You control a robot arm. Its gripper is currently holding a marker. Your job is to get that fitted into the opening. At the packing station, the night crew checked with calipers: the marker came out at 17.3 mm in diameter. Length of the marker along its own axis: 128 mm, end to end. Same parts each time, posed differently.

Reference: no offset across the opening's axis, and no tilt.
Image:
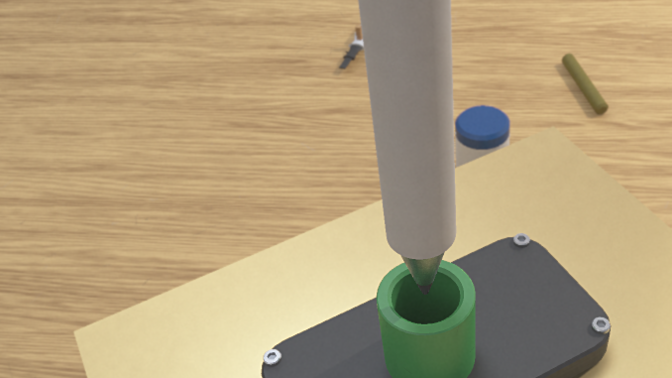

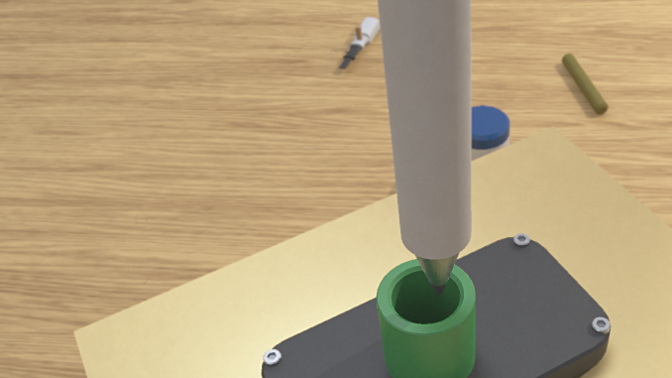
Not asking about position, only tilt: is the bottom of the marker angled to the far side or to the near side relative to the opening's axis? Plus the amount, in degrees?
0°
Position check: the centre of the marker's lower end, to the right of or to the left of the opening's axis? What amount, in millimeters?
right, 3.6 mm
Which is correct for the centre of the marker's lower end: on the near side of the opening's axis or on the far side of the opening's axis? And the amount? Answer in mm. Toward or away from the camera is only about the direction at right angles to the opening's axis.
near side, 1.2 mm
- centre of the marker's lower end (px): (439,292)
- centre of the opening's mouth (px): (425,294)
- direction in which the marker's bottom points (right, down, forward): [0.08, 0.69, 0.72]

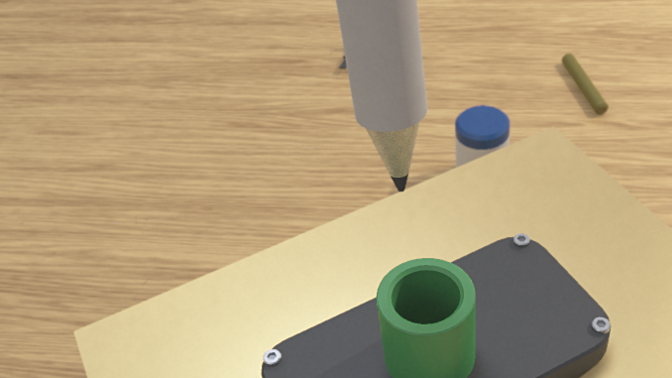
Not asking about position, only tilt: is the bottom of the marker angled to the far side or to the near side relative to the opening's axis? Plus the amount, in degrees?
near side, 7°
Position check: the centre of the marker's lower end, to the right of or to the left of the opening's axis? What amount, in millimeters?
left, 4.0 mm
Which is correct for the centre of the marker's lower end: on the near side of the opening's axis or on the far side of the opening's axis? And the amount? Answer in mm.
far side, 13.2 mm
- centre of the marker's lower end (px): (401,190)
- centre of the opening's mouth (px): (425,294)
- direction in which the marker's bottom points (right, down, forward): [0.11, 0.77, 0.63]

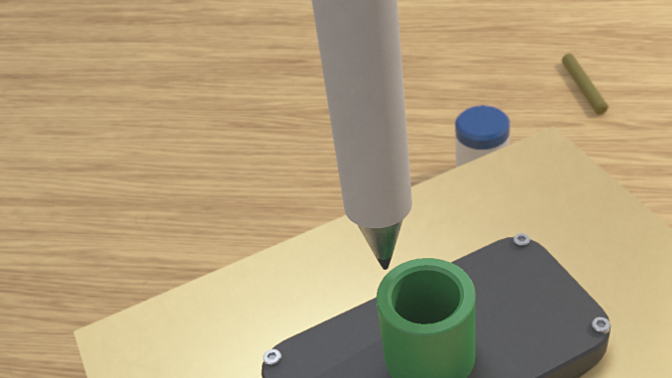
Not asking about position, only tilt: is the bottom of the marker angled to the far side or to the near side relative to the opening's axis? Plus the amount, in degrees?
near side, 3°
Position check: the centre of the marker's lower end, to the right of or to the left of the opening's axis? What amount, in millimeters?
left, 10.1 mm
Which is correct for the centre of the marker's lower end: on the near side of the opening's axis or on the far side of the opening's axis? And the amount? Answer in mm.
far side, 8.2 mm
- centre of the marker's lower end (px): (385,267)
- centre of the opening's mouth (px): (425,294)
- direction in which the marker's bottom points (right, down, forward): [0.07, 0.72, 0.69]

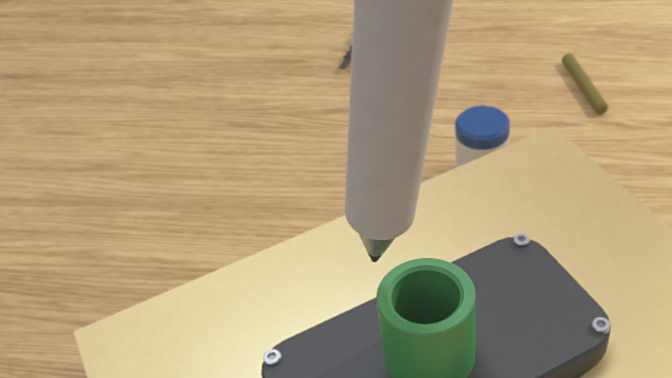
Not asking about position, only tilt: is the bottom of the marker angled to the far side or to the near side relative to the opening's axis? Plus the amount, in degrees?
far side, 11°
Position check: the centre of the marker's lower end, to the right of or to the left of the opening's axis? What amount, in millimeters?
left, 12.7 mm
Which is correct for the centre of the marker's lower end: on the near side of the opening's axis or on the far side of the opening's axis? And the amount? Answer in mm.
far side, 7.7 mm
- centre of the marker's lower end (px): (374,259)
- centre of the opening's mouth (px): (425,294)
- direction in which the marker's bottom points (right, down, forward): [-0.08, 0.55, 0.83]
